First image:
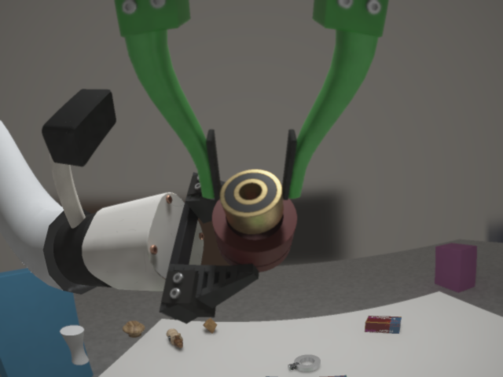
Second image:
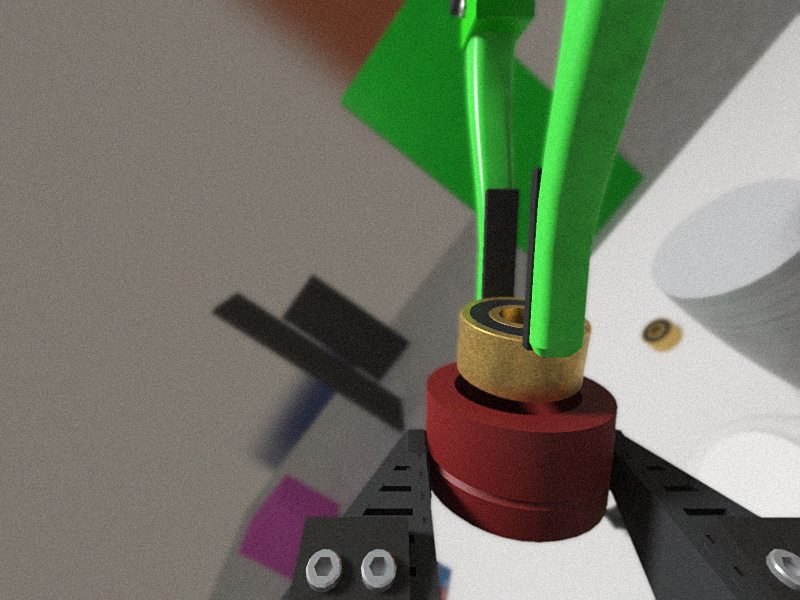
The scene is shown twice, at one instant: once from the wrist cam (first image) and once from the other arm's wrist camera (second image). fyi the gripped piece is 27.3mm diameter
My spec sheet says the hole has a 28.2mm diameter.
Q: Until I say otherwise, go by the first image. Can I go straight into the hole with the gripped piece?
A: Not yet. Swing the gripped piece's tail end 8.5° to the right, pivoting on its leading end. Then guide it straight in.

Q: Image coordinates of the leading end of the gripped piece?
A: (254, 209)

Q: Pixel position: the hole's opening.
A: (254, 214)

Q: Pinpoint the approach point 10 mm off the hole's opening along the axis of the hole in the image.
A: (254, 201)

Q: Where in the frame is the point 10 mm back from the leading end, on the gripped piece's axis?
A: (251, 195)

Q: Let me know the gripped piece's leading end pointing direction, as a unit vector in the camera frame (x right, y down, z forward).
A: [0.15, 0.67, 0.73]

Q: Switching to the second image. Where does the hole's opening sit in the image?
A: (515, 386)

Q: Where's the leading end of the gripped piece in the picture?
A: (516, 368)

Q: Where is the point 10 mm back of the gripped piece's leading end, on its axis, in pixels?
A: (521, 328)

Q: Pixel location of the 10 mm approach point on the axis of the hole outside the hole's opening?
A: (517, 345)

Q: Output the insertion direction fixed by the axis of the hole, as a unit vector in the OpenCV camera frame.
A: [0.00, 0.99, 0.17]

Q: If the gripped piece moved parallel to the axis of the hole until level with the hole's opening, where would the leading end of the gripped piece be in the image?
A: (515, 386)

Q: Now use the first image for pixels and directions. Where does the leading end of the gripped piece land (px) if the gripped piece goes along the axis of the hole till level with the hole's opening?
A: (254, 215)

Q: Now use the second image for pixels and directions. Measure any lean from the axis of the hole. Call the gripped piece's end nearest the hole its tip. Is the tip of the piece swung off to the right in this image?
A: No.

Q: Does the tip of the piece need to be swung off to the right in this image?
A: Yes.
